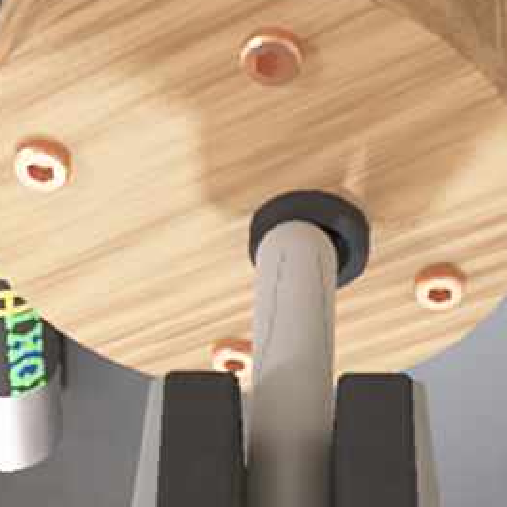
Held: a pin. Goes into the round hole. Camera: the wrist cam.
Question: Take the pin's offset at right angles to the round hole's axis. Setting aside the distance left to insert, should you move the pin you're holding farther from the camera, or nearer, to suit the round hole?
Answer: Farther
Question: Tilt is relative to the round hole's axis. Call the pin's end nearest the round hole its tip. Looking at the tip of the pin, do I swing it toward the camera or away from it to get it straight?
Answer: Away
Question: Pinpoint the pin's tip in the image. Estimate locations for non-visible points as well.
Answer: (297, 228)
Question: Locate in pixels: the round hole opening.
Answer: (308, 252)
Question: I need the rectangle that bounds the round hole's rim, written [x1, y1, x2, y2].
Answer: [266, 222, 350, 281]
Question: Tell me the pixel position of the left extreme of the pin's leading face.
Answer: (279, 227)
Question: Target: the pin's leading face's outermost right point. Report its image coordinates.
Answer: (315, 228)
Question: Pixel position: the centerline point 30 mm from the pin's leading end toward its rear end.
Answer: (287, 503)
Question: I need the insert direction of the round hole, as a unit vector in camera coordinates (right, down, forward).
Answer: [0.04, -0.84, 0.54]
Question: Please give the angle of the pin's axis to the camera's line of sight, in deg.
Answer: 57.6°
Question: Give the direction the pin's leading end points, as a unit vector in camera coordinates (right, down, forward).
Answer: [0.03, -0.93, 0.36]
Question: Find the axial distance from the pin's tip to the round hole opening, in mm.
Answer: 1 mm
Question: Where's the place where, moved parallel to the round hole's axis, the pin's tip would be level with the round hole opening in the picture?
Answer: (297, 219)
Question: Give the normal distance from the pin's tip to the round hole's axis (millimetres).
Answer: 5 mm
